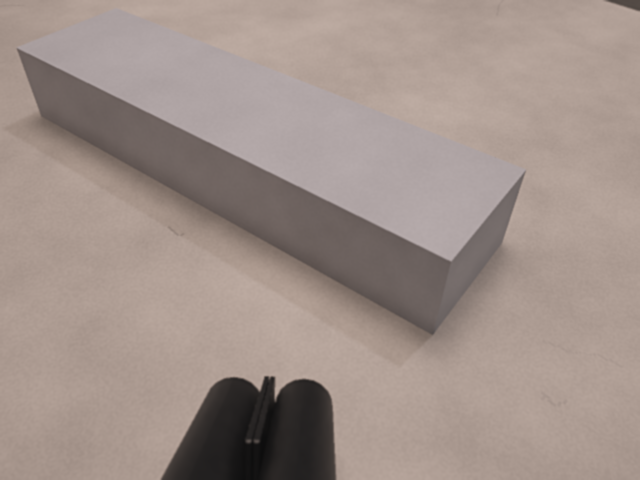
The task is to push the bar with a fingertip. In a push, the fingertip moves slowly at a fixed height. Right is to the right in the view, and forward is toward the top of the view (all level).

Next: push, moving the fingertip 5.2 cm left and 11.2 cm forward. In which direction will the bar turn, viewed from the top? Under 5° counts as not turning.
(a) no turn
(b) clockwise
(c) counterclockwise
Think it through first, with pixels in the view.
The push goes from [269, 422] to [140, 126].
In the view, it goes mostly up.
The center of mass is at [242, 138]. Projected to the push's height, it's at [242, 144].
The push's line passes left of the center of mass.
Pushing up, left of the center of mass, turns it clockwise.
Answer: b

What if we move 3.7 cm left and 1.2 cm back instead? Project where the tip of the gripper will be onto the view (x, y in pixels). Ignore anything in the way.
[78, 478]
